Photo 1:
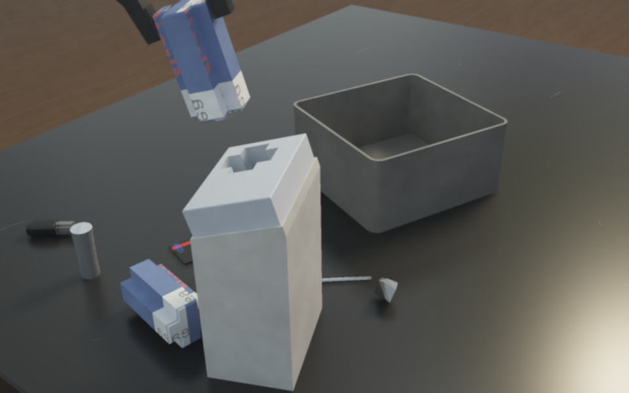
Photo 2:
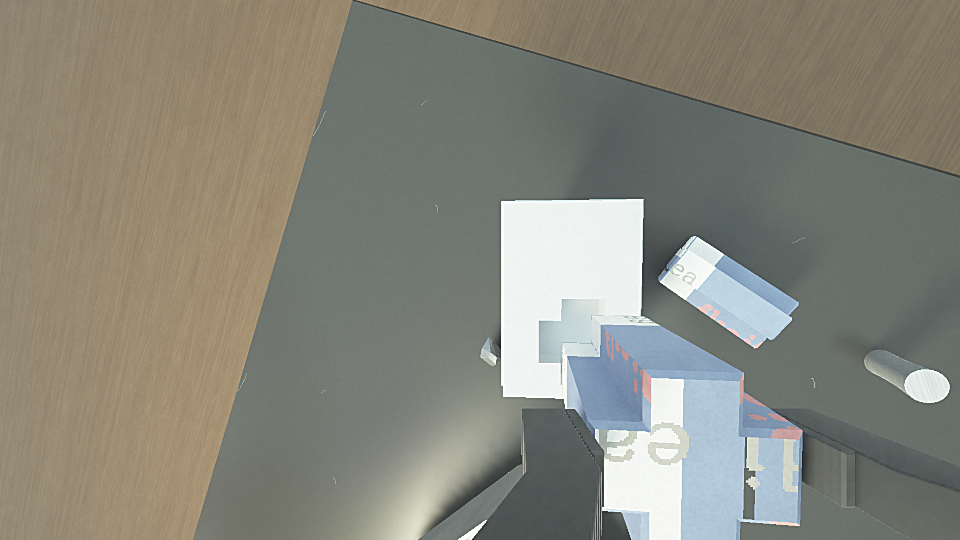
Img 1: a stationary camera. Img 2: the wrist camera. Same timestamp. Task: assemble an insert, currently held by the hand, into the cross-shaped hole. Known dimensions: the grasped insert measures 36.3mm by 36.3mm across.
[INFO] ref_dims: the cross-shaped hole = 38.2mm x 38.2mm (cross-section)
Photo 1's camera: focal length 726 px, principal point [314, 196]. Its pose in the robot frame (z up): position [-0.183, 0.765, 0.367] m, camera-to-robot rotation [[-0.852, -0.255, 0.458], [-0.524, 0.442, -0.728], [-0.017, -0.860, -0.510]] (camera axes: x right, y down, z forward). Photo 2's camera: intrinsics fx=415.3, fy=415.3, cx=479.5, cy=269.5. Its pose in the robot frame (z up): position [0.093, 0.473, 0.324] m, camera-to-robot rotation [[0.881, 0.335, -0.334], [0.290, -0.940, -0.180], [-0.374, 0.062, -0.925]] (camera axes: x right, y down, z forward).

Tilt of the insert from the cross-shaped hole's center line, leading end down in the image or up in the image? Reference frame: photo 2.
down
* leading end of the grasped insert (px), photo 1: [221, 109]
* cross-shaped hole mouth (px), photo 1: [248, 158]
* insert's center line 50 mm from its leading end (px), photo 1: [195, 36]
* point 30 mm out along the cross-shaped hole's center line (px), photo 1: [233, 117]
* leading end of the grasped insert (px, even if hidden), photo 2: [615, 367]
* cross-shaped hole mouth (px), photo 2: [582, 342]
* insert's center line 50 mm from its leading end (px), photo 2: [658, 427]
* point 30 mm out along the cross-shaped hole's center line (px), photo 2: [594, 362]
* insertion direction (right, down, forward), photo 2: [0.10, -0.07, 0.99]
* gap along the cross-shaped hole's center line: 37.2 mm
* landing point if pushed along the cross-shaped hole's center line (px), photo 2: [596, 341]
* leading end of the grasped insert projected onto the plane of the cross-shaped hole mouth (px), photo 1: [240, 160]
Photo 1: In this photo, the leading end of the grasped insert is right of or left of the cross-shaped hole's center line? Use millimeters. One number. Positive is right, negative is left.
-5.4
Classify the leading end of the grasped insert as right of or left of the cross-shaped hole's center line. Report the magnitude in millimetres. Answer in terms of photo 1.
left, 5.4 mm
